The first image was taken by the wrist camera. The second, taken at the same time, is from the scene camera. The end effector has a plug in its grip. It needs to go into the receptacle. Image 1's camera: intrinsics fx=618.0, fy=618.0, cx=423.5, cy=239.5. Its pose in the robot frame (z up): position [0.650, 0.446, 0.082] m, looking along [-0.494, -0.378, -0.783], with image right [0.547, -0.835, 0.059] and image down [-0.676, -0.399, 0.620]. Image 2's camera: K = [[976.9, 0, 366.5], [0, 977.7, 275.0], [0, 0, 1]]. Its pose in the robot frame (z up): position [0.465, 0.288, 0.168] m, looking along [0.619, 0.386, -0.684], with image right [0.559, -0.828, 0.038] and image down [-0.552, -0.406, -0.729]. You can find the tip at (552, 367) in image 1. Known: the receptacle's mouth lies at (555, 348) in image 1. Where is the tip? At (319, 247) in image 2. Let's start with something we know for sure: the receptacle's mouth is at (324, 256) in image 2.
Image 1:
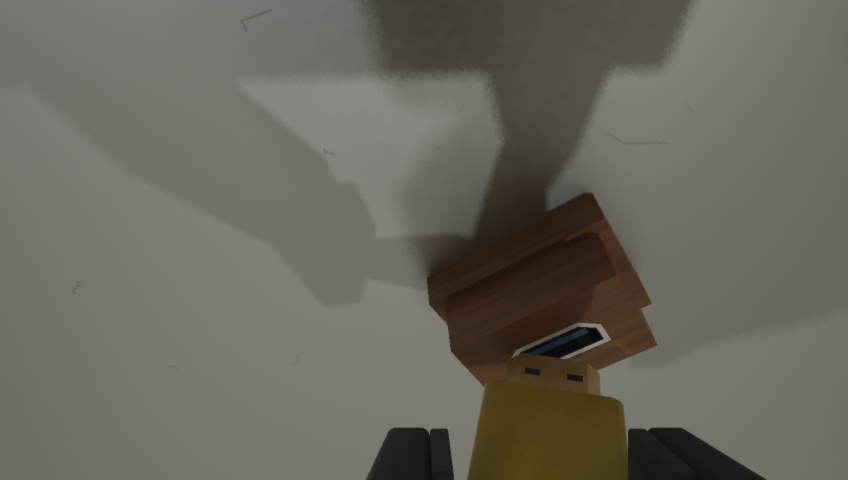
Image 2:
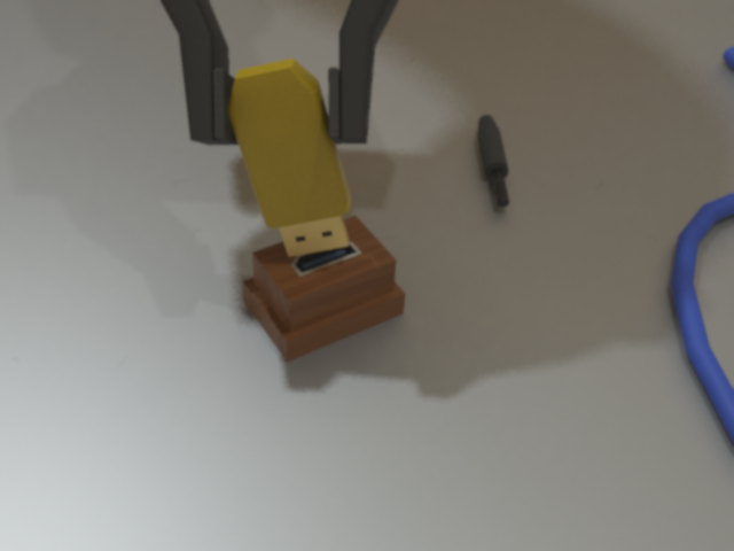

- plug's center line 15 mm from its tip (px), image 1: (549, 440)
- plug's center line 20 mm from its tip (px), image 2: (295, 170)
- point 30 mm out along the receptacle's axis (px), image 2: (325, 150)
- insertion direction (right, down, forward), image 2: [-0.04, 0.73, 0.68]
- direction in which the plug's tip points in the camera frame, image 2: [0.23, 0.82, 0.53]
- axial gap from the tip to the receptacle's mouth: 0.34 cm
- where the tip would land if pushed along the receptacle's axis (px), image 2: (319, 257)
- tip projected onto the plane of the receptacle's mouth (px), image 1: (548, 351)
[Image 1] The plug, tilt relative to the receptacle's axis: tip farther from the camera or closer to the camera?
farther
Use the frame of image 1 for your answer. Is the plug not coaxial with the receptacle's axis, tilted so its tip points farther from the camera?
yes
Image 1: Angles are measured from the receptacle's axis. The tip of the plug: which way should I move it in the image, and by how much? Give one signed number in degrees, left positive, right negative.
12°
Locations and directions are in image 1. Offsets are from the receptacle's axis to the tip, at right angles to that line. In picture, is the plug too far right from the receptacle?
No
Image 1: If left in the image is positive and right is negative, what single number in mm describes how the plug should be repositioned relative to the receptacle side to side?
-1.2 mm
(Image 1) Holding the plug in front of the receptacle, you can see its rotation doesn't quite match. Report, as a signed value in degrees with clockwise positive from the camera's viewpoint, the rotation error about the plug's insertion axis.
+32 degrees
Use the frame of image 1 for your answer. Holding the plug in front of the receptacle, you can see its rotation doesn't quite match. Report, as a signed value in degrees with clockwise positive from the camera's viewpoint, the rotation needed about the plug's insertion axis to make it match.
-32 degrees
